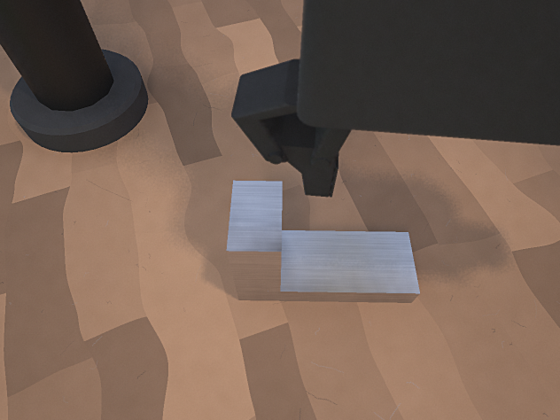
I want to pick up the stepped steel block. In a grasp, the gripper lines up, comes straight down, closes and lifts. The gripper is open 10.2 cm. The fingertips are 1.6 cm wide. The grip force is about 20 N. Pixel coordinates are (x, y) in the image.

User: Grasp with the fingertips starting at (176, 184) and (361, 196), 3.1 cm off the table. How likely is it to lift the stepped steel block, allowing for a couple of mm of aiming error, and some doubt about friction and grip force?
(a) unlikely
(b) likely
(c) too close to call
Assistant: a
